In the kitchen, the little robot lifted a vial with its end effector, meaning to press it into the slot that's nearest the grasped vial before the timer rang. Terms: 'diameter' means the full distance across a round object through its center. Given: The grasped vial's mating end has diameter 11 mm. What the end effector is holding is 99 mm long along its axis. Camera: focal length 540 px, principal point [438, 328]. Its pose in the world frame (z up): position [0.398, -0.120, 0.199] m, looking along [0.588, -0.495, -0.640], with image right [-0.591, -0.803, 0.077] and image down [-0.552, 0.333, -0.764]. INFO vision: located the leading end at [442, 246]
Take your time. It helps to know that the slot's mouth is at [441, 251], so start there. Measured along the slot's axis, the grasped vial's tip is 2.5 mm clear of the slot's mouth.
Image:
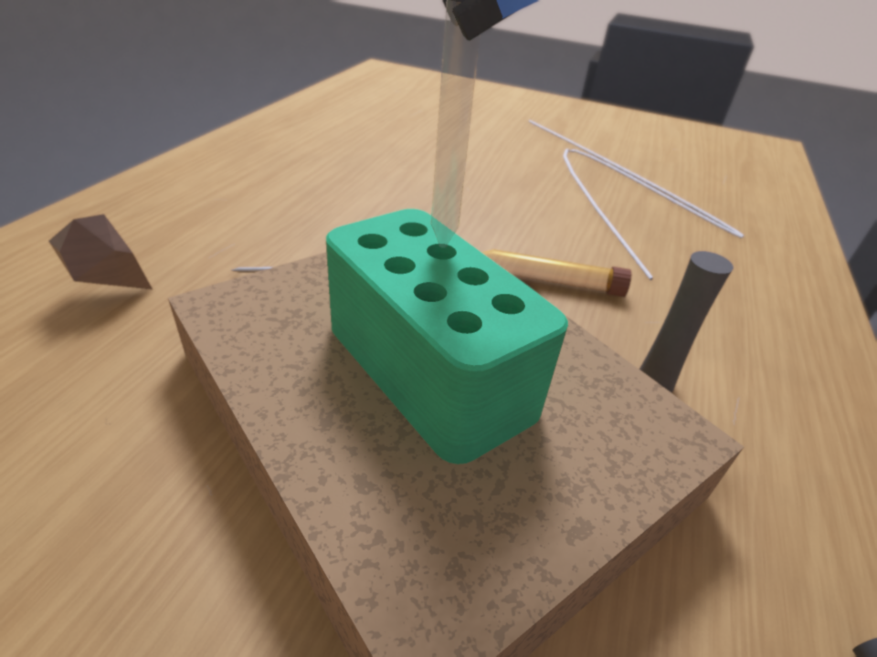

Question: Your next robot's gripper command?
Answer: It's lined up and straight, so push it straight in.
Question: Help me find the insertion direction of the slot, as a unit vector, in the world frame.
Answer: [0.00, 0.00, -1.00]
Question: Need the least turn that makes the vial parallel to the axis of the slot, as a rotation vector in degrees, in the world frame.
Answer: [0, 0, 0]
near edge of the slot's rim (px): [440, 259]
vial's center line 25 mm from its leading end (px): [448, 187]
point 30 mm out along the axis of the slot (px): [448, 180]
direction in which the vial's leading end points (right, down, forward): [-0.07, 0.76, 0.64]
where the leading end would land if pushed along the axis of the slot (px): [442, 251]
